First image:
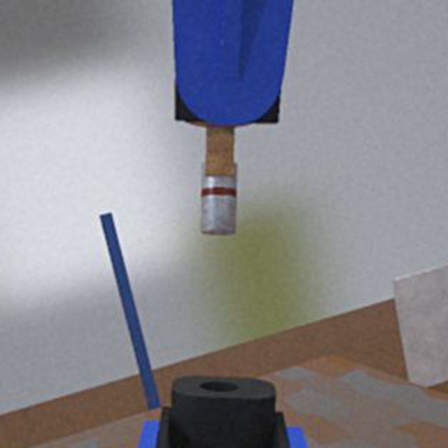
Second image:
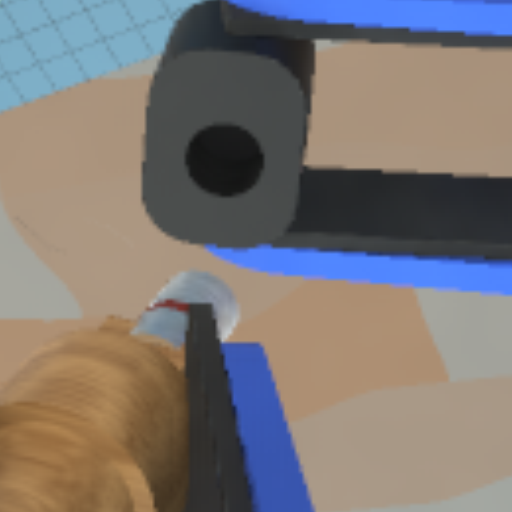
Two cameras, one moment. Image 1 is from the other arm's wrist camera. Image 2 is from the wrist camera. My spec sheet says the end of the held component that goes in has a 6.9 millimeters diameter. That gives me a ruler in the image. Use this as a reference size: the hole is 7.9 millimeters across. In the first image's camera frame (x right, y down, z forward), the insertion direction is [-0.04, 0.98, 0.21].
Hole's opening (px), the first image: x=219, y=386
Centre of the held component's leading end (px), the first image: x=218, y=232
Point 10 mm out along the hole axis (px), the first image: x=221, y=338
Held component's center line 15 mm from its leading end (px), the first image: x=219, y=154
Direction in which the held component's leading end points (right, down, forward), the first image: [-0.02, 1.00, 0.00]
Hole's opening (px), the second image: x=224, y=160
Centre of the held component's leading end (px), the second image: x=201, y=305
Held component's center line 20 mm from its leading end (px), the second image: x=120, y=411
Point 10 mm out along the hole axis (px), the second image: x=214, y=197
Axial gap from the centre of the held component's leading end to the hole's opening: 31 mm
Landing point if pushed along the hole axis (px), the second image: x=233, y=175
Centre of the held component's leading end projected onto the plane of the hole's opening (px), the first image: x=211, y=387

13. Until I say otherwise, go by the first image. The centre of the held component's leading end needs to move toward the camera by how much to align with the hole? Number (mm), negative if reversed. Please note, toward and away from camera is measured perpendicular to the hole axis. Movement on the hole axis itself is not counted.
-1

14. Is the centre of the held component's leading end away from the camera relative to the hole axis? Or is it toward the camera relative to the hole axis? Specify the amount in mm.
1 mm toward

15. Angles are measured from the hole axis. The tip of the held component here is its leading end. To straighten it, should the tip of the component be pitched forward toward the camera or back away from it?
The tip should be pitched back away from the camera.

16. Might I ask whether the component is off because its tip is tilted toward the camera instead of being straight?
Yes

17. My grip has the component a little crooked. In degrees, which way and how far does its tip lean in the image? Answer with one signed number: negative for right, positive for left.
-1.7°
